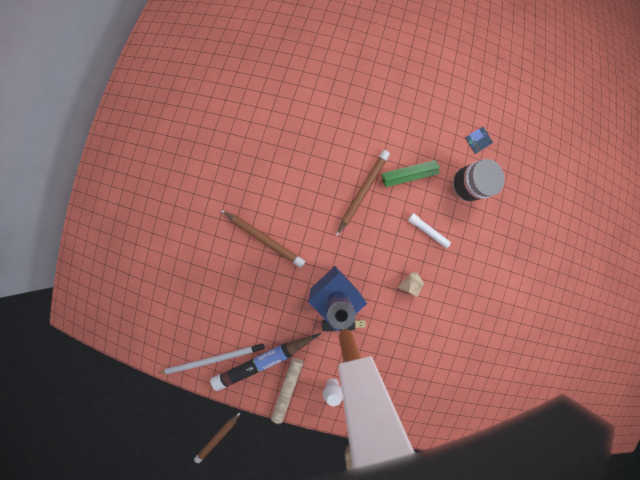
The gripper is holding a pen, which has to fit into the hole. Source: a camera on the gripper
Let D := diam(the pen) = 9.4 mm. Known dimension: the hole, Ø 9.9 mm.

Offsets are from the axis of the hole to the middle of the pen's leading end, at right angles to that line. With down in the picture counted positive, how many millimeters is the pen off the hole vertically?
5.8 mm
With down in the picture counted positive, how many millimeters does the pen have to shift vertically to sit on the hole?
-5.8 mm
